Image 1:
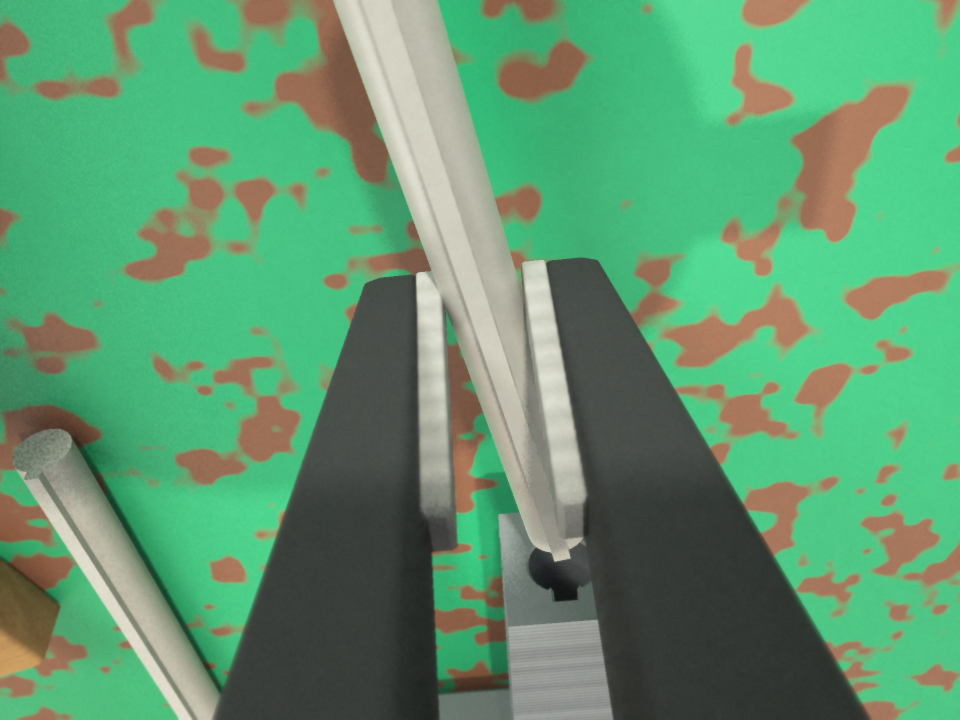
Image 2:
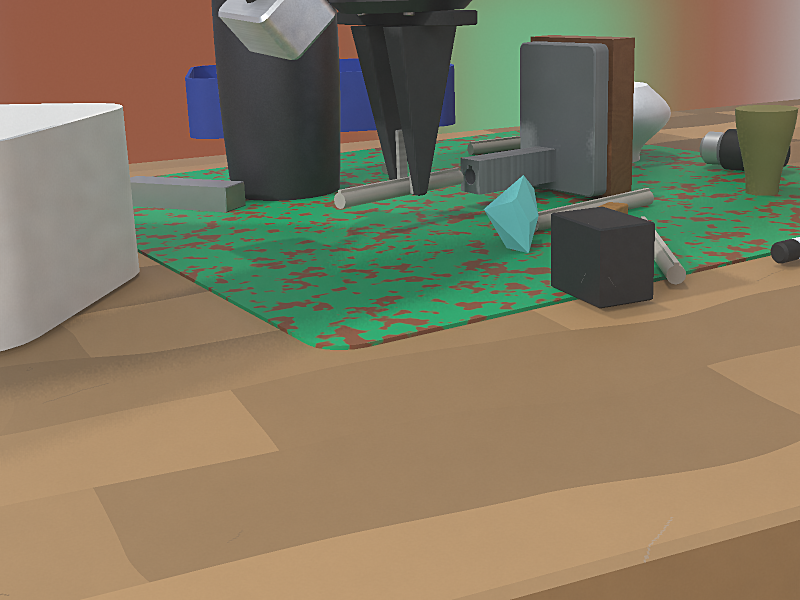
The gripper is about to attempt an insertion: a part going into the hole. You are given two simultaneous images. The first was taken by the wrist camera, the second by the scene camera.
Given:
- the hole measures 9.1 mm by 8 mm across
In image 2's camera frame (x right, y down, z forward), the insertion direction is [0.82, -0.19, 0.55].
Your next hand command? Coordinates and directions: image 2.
Swing the part's back end 11° away from the camera, pivoting on its tip. Shift the part 0.6 mm away from the camera. Then push it straight in.
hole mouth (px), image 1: (561, 562)
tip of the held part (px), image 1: (557, 526)
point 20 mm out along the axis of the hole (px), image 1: (561, 448)
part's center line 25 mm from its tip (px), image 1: (508, 375)
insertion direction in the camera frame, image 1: [0.05, 0.74, 0.67]
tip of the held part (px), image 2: (458, 177)
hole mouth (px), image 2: (469, 176)
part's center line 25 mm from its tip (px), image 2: (423, 184)
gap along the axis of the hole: 7.7 mm
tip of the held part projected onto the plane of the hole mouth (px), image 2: (470, 175)
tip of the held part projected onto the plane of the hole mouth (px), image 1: (557, 567)
